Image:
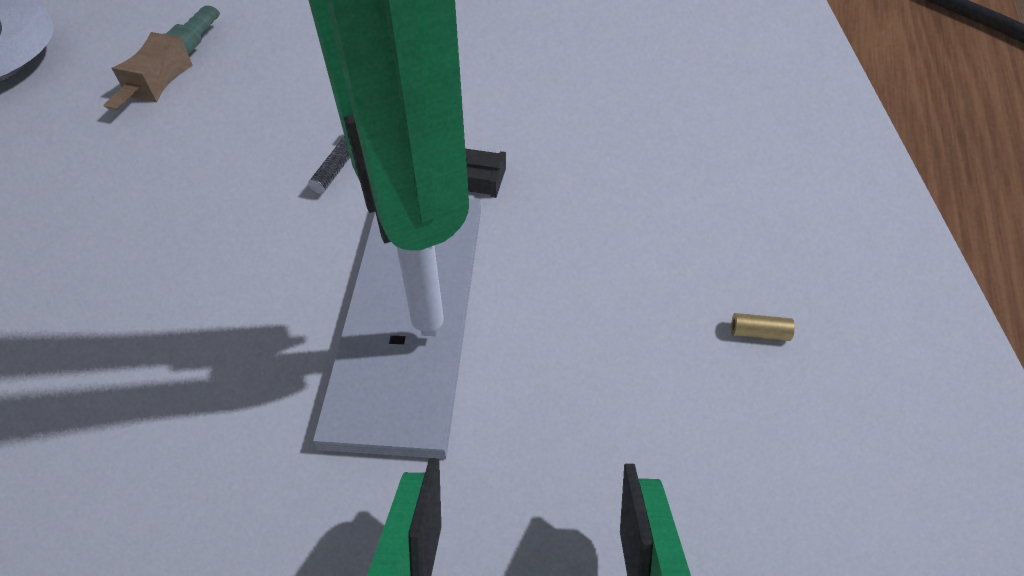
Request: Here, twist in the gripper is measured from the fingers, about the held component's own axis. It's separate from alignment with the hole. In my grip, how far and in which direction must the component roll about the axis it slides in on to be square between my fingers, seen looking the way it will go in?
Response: 30° counterclockwise
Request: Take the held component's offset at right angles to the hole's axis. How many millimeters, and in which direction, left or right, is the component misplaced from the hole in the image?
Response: 9 mm, right
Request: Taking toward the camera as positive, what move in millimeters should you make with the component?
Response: -3 mm
